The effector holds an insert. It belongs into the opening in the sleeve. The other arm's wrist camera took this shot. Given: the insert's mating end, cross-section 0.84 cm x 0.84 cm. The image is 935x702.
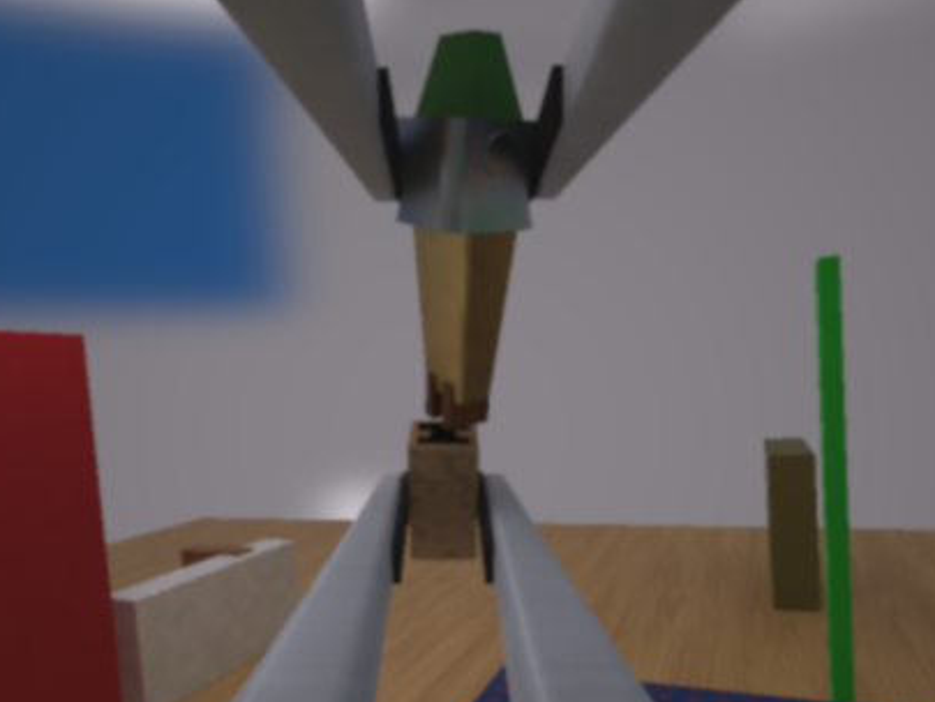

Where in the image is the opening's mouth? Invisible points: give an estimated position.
[443, 433]
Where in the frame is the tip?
[456, 418]
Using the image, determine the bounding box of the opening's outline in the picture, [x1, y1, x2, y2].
[416, 422, 470, 444]
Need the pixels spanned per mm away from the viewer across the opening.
2.2
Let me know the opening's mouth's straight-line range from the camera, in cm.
12.5 cm
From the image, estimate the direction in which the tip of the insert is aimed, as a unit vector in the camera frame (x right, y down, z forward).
[-0.03, 0.91, 0.41]
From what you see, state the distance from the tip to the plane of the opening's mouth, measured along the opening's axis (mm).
2.4 mm
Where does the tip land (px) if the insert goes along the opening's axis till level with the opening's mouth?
[456, 430]
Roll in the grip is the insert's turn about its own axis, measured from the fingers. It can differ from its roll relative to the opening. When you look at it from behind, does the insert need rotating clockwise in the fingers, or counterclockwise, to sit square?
clockwise
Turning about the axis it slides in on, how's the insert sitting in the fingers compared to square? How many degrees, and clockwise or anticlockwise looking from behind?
31 degrees anticlockwise
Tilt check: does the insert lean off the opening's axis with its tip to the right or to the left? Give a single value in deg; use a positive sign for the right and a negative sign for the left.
-1
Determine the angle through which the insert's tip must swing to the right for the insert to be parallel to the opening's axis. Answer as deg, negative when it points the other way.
+1
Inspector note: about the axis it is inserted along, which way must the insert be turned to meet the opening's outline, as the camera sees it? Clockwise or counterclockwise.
clockwise
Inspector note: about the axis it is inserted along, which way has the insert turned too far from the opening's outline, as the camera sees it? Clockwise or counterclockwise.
counterclockwise
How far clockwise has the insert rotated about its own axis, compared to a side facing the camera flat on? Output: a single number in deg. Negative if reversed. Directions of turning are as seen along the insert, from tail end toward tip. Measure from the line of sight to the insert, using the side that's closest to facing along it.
-33
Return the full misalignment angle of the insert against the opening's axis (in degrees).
1°
